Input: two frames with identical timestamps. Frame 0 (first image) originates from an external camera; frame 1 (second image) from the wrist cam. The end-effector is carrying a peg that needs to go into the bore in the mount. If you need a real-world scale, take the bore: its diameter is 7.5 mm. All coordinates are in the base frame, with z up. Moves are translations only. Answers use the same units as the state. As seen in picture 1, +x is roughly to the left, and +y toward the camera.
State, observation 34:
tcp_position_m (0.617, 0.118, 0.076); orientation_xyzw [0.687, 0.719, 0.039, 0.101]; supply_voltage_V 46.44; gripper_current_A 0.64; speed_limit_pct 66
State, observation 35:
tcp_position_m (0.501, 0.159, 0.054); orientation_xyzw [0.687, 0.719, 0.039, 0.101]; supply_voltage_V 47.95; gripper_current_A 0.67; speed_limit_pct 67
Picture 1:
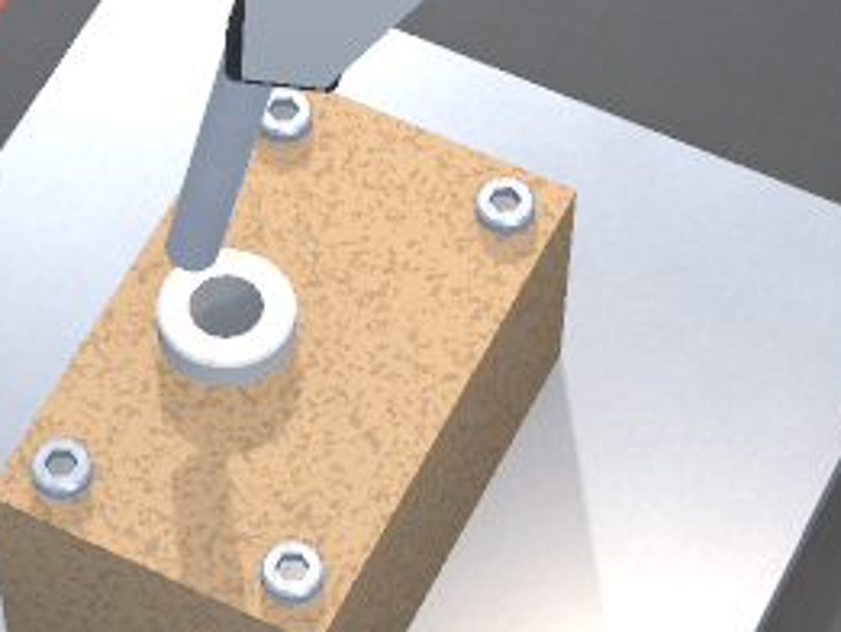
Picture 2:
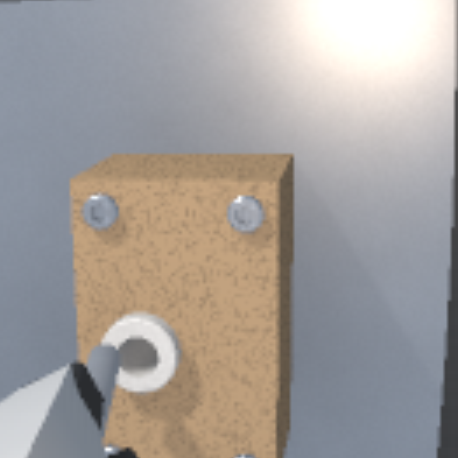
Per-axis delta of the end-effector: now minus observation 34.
(-0.116, 0.041, -0.022)
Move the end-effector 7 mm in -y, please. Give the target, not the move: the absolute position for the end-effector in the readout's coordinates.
(0.501, 0.152, 0.054)
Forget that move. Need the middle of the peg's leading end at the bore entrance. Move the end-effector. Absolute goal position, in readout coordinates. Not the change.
(0.497, 0.162, 0.049)
